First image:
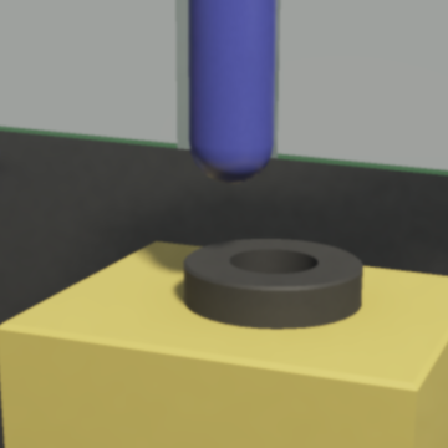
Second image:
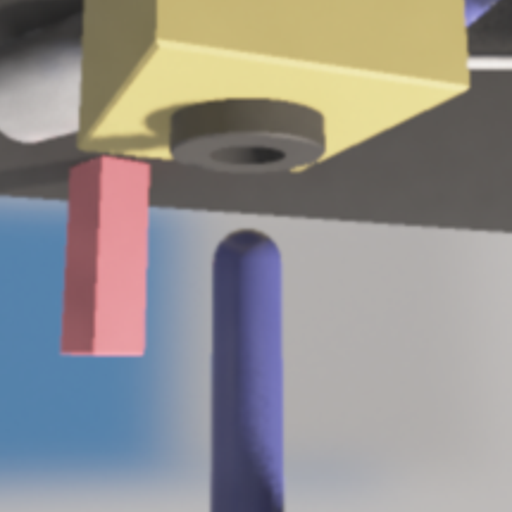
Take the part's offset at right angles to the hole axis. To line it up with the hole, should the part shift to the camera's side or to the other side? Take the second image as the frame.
the camera's side
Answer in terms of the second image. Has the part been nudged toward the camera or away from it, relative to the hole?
Away from it
